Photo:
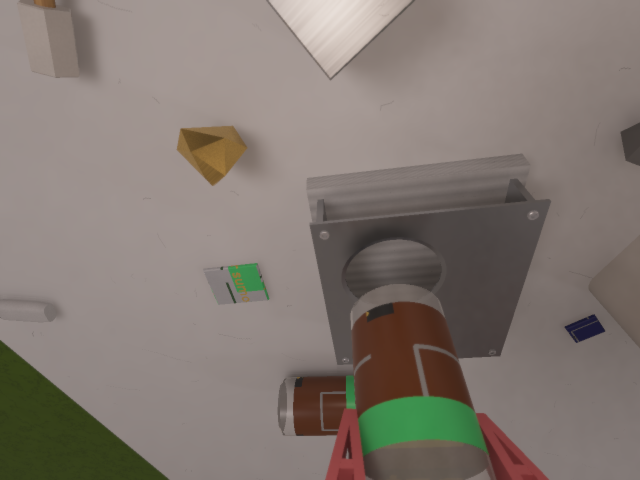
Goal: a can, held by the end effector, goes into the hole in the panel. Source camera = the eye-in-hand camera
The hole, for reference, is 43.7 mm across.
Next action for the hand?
It's lined up and straight, so guide it straight in.
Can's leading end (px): [394, 311]
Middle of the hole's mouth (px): [393, 277]
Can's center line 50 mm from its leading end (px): [418, 439]
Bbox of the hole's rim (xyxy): [345, 240, 441, 308]
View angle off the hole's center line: 46°
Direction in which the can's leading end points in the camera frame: [0.02, -0.63, 0.77]
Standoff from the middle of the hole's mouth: 18.8 mm
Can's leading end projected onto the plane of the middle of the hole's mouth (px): [389, 279]
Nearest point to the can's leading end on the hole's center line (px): [399, 309]
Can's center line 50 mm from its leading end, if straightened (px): [418, 439]
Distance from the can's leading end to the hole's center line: 2.0 mm
